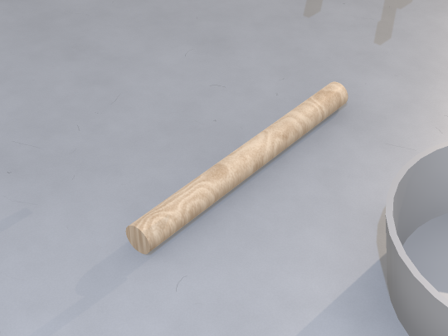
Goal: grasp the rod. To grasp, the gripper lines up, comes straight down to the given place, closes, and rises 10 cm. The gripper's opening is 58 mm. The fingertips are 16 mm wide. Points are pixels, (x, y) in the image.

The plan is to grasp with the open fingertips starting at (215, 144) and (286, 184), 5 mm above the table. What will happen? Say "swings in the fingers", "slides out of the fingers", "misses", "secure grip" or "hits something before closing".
secure grip
